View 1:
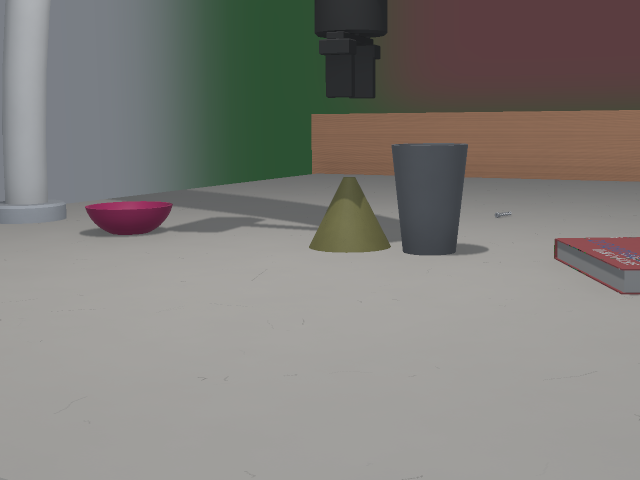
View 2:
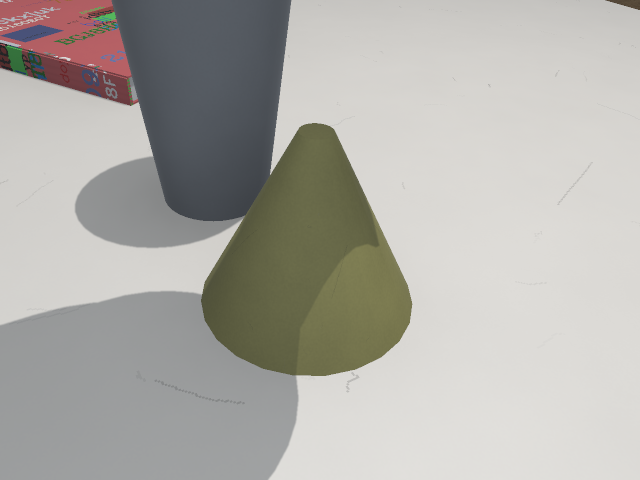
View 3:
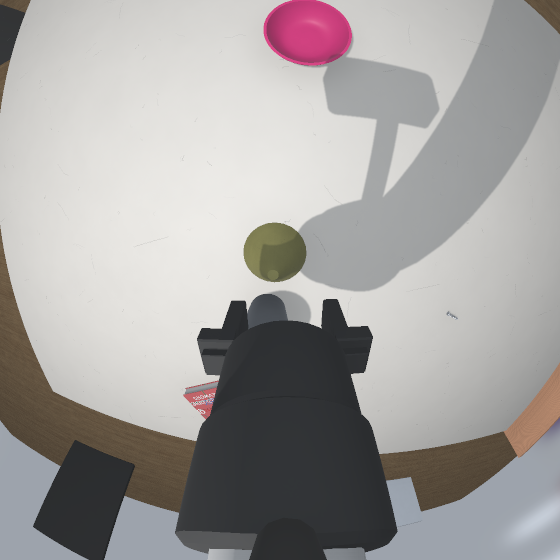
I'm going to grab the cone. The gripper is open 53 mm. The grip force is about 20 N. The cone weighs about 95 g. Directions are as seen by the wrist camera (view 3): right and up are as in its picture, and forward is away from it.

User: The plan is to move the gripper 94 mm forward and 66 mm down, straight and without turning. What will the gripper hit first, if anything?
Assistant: The cup

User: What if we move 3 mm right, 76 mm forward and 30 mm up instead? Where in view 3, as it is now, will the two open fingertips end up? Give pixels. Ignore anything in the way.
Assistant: (260, 274) and (313, 273)

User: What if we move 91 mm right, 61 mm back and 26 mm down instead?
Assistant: (405, 374) and (477, 361)
